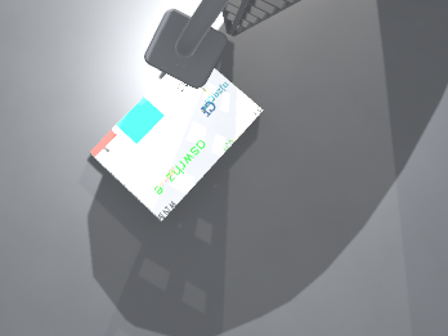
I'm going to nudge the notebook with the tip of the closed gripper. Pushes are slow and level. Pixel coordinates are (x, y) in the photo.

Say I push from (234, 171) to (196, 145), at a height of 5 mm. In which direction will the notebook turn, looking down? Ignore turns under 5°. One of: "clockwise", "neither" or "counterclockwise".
neither
